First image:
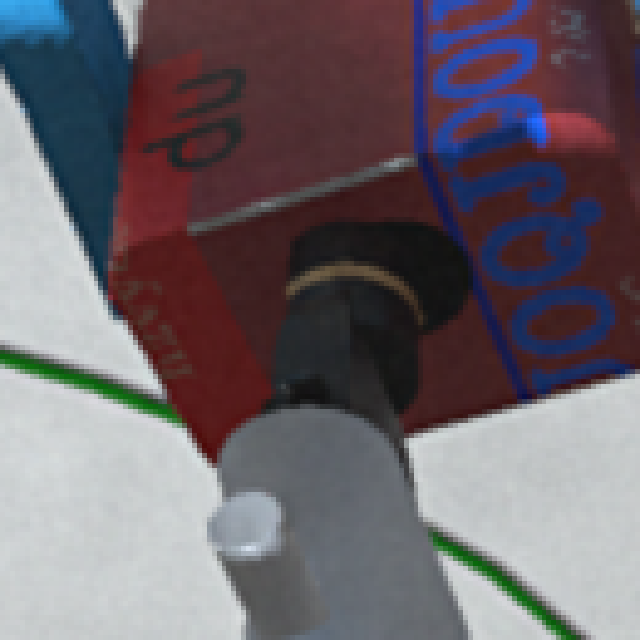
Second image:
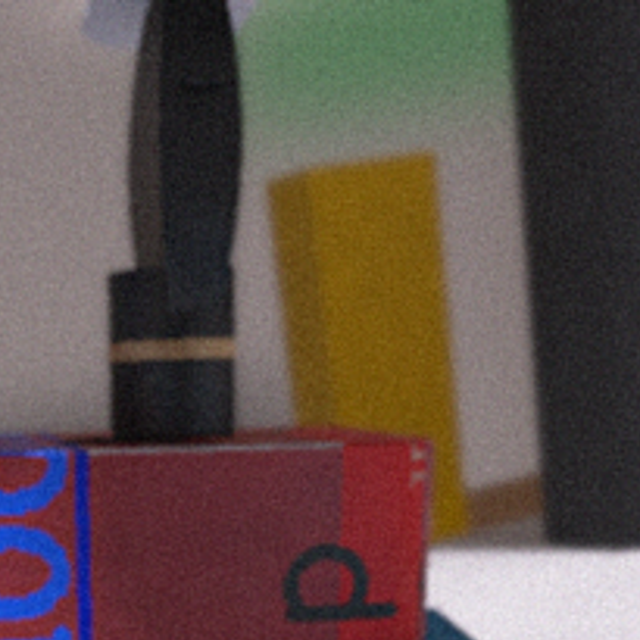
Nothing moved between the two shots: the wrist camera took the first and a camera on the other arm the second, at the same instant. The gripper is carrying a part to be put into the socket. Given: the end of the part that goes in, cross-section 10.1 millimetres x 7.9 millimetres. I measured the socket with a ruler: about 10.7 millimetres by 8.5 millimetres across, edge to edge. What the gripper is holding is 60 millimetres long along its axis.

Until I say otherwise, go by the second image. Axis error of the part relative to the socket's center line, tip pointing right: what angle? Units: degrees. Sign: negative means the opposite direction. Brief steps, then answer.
Tip at (182, 436)
20 mm back along its center line: (179, 125)
If it were straight, that would be at (182, 123)
The difference has a component of 2.2 px left
At about 15.34 px/mm, that's 2.2 / 15.34 = 0.1 mm
Its tail end leans asin(0.1 / 20) = 0° that way
Answer: 0
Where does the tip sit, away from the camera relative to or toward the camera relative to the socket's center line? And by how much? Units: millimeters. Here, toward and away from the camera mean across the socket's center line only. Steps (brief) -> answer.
The second image: tip at (182, 436), socket at (134, 440)
The first image: tip at (346, 273), socket at (397, 280)
Let g be the gap along the axis, d the offset away from the second image's camera, and s the offset to the right in the second image
s ≈ 3.4 mm
In the second image it looks 0.2 mm out along the axis: 1.0 g + 0.06 d = 0.2
In the first image it looks -0.5 mm out along the axis: 0.62 g + 0.78 d + 0.11 s = -0.5
Solving: g = 0.3 mm, d = -1.3 mm
Answer: 1.3 mm toward
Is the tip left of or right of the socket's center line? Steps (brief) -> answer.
Tip at (182, 436), socket at (134, 440)
Gap along the axis ≈ 0.3 mm
Pushed straight in, it lands at (182, 441)
Its miss has a component of 48.4 px right
Scale that way ≈ 14.39 px/mm
Offset = 48.4 / 14.39 = 3.4 mm
Answer: right
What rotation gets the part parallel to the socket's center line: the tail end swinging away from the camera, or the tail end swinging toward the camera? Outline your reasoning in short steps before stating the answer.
Tip at (182, 436)
20 mm back along its center line: (179, 125)
If it were straight, that would be at (182, 123)
The difference has a component of 1.9 px away from the camera
At about 2.68 px/mm, that's 1.9 / 2.68 = 0.7 mm
Its tail end leans asin(0.7 / 20) = 2° that way, so its tip points toward the camera
Answer: toward
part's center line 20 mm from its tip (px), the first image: (348, 474)
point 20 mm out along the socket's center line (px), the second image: (131, 133)
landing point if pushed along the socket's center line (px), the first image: (346, 271)
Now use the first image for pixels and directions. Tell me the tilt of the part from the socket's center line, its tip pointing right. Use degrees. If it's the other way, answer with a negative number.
-1
